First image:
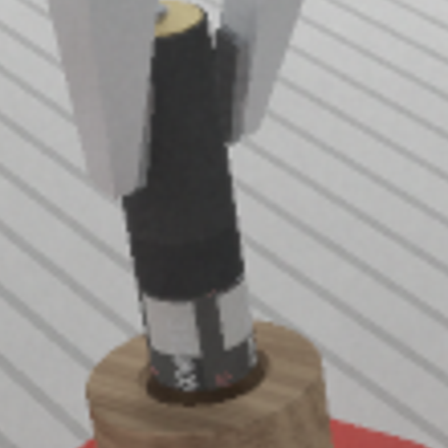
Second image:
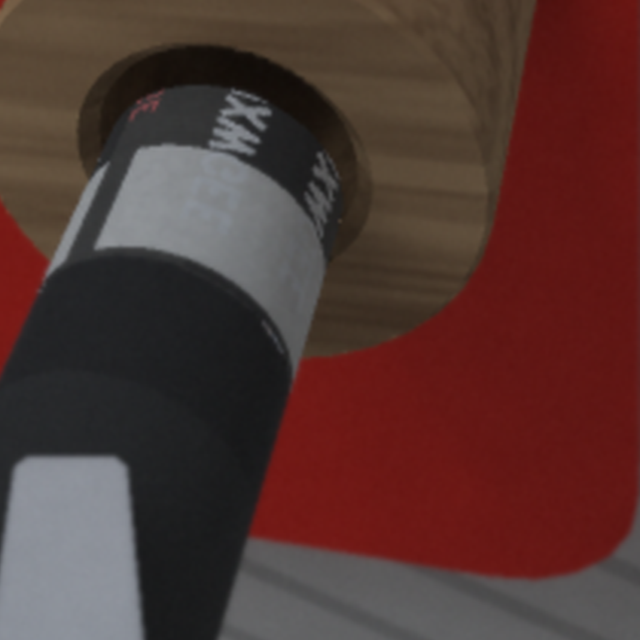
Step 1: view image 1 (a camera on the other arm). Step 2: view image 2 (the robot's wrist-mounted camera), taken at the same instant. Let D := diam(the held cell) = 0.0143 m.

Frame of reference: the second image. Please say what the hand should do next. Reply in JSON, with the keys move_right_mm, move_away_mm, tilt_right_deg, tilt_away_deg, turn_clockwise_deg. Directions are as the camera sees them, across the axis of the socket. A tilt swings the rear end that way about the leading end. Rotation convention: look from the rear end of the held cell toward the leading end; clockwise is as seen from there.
{"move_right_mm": -0.4, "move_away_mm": 0.1, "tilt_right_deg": 0, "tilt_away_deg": 0, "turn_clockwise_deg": 0}
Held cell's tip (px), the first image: [205, 366]
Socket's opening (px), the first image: [204, 372]
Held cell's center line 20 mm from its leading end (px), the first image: [184, 234]
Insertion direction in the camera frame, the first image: [0.01, 0.84, 0.55]
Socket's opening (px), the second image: [221, 164]
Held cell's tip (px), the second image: [224, 178]
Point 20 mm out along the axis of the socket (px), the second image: [125, 424]
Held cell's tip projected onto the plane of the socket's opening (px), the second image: [228, 166]
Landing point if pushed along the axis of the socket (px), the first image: [206, 373]
